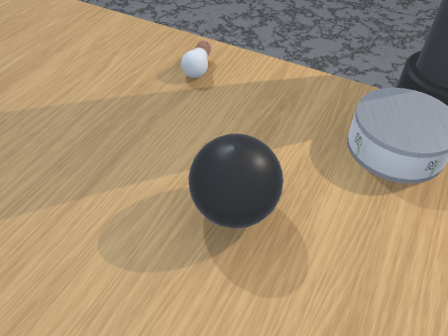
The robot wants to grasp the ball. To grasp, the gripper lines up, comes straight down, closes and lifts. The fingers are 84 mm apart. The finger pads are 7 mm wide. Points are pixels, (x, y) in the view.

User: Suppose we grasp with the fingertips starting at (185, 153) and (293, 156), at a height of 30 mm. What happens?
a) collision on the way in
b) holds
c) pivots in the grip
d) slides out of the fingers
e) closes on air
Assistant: d
